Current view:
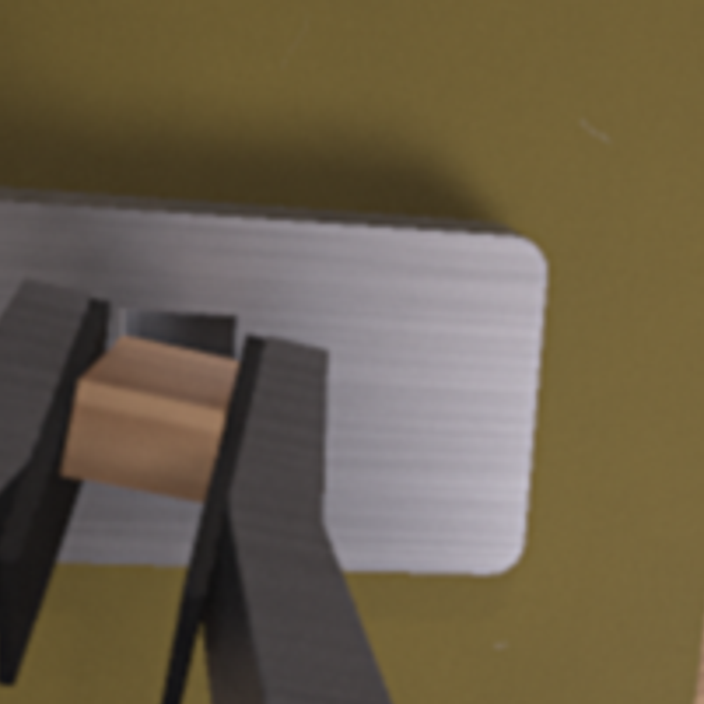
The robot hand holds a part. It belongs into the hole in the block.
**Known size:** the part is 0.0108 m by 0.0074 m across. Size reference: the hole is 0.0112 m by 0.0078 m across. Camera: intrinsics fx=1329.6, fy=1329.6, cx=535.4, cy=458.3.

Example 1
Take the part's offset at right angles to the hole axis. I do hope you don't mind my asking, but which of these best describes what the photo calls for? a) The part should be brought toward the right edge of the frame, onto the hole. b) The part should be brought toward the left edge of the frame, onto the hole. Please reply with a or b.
b
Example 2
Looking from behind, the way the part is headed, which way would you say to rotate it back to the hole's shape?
Counterclockwise.
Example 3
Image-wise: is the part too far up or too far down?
Too far down
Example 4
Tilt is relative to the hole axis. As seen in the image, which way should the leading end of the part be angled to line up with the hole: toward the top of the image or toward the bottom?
top
